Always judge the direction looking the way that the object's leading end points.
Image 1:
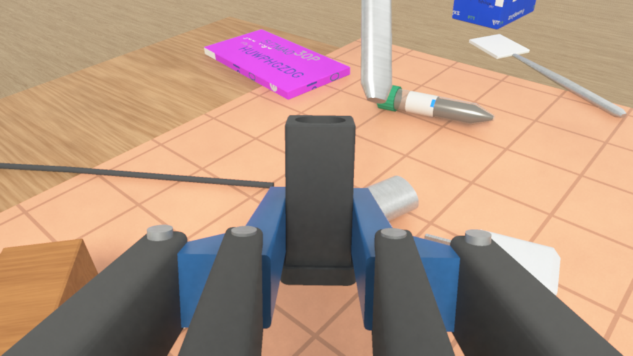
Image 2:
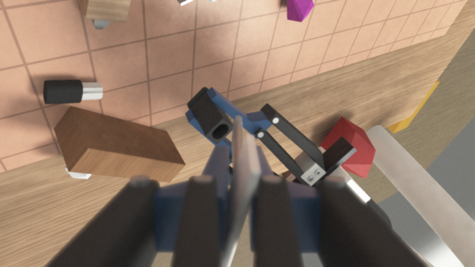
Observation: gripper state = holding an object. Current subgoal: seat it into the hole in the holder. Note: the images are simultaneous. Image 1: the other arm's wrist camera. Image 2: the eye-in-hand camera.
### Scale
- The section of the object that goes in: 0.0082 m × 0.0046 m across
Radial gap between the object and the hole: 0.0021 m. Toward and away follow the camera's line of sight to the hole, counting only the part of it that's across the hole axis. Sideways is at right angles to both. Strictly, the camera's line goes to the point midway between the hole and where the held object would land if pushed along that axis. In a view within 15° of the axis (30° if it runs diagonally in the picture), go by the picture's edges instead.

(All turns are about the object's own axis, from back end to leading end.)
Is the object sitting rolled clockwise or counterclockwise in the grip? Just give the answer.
Clockwise
